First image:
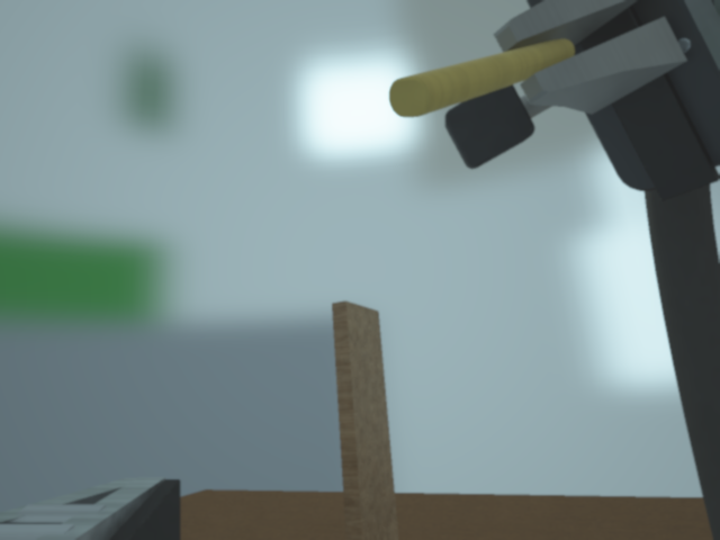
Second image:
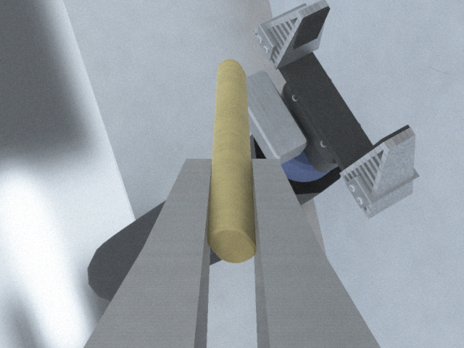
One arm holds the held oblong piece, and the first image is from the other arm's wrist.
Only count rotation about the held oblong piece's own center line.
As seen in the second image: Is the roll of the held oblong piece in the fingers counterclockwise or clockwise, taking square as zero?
counterclockwise
